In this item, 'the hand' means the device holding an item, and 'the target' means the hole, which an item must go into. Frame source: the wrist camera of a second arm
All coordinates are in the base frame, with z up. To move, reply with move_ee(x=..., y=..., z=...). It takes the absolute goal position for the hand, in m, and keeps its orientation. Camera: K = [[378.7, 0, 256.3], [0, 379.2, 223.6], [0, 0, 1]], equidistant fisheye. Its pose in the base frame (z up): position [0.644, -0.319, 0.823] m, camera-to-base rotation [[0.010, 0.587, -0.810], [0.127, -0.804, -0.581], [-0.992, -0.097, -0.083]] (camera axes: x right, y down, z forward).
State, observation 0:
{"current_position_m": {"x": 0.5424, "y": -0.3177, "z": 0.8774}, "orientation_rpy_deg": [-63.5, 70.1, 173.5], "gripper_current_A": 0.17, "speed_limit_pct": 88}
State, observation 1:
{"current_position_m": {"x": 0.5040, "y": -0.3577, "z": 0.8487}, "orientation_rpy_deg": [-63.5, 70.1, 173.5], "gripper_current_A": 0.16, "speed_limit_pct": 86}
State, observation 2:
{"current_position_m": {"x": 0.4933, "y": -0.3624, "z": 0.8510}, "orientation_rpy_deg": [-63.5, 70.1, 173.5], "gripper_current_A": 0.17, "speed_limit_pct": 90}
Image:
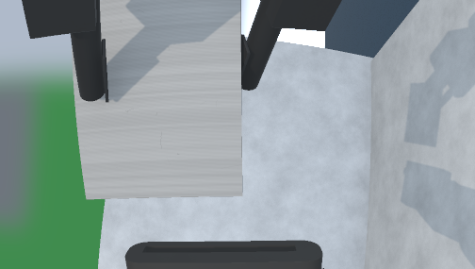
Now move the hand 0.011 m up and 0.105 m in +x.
move_ee(x=0.5983, y=-0.3624, z=0.8620)
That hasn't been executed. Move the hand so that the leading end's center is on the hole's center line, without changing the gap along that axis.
move_ee(x=0.4908, y=-0.3601, z=0.8280)
